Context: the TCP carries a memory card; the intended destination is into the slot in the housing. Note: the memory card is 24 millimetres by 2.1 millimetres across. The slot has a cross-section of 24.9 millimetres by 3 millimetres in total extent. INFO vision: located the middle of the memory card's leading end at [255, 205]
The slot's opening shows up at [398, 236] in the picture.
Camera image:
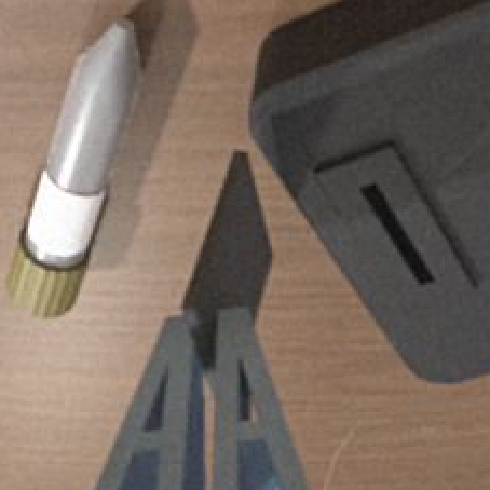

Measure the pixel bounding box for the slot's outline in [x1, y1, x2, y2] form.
[358, 182, 435, 286]
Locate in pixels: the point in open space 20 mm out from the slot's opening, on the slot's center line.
[400, 325]
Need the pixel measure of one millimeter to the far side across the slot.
4.4
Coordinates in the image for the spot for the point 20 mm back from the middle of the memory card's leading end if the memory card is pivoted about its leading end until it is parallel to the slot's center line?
[242, 294]
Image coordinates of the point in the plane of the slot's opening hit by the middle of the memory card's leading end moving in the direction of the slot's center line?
[256, 193]
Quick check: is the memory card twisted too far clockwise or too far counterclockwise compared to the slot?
clockwise
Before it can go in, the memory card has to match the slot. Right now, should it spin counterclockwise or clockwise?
counterclockwise
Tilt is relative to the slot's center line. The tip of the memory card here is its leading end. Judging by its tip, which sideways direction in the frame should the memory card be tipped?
Left
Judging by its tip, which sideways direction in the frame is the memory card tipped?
Right
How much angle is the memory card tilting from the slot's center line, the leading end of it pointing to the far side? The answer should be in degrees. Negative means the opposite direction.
-4
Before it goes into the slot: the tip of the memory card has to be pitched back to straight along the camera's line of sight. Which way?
Away from the lens
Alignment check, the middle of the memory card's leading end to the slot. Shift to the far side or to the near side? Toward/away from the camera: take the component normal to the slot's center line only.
Far side
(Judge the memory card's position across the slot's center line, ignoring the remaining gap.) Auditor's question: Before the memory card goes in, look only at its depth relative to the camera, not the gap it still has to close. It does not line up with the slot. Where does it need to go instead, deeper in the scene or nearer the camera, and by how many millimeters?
Deeper in the scene, 8.0 mm
